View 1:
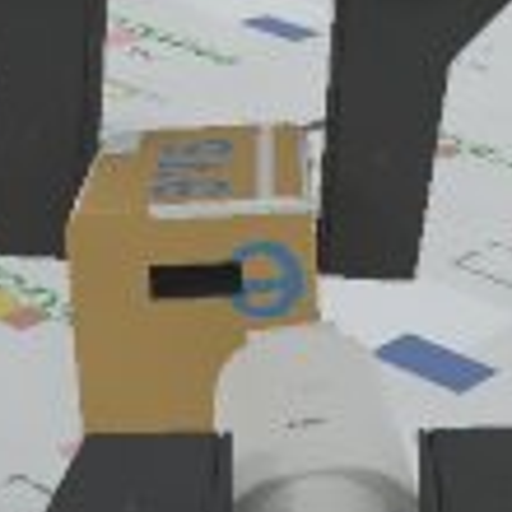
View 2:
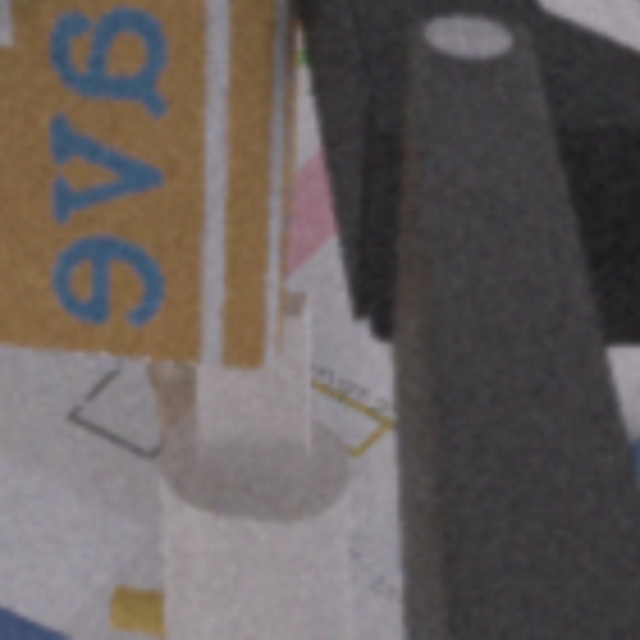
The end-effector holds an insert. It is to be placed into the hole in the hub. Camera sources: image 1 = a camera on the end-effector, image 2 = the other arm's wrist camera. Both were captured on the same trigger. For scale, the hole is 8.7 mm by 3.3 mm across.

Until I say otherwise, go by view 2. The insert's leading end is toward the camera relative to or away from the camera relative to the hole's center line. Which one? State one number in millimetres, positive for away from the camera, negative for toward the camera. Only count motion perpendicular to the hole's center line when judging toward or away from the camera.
+4.3

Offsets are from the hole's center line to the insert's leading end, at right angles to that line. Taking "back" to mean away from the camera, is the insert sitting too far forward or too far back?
too far back

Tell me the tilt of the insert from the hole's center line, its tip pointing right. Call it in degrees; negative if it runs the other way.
-2.0

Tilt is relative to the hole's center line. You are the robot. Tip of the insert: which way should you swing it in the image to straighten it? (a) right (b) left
a

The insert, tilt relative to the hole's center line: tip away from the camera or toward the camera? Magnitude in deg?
Toward, 0.3°

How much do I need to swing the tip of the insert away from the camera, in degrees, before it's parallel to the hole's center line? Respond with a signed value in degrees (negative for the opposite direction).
+0.3

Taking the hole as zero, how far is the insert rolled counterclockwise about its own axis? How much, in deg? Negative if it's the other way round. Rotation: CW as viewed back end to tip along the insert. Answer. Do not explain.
+4.0

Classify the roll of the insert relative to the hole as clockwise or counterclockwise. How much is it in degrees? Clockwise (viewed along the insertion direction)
Counterclockwise, 4.0°
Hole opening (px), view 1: x=195, y=281
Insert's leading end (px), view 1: x=293, y=340
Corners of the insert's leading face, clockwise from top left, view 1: x=249, y=331, x=334, y=319, x=337, y=348, x=253, y=360
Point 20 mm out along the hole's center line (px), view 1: x=186, y=348
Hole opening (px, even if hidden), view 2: x=127, y=289
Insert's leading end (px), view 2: x=252, y=299
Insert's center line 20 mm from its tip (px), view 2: x=255, y=509
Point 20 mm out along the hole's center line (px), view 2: x=126, y=507
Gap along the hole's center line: 4.0 mm
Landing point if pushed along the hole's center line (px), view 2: x=253, y=255
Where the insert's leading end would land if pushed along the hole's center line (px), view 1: x=293, y=326

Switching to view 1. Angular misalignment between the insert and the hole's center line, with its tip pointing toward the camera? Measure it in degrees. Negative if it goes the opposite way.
+0.3

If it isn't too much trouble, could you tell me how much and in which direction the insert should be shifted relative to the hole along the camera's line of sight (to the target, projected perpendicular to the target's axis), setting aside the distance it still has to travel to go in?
4.1 mm toward the camera

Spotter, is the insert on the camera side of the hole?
No
